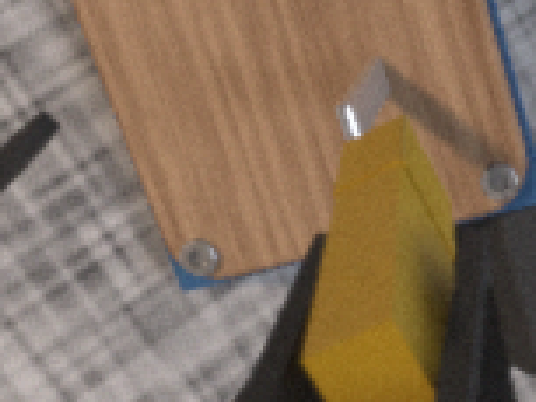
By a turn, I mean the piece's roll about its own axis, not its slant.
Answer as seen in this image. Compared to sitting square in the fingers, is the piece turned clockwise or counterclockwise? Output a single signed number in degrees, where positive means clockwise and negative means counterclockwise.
-23
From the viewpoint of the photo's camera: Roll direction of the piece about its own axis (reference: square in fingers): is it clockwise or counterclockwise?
Counterclockwise
